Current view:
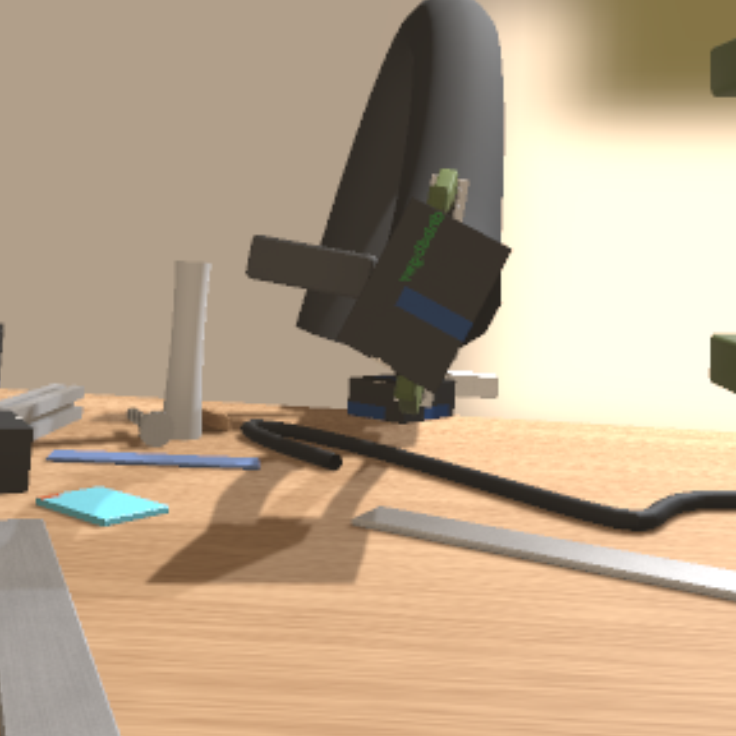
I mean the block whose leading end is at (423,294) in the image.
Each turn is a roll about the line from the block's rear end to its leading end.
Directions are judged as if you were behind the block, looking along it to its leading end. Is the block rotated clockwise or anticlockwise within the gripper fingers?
anticlockwise
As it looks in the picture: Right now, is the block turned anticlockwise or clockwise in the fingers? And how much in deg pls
18.4° clockwise
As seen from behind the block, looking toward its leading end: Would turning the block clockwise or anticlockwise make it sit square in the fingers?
clockwise
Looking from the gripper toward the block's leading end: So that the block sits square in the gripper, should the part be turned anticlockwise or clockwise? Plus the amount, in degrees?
18.4° clockwise
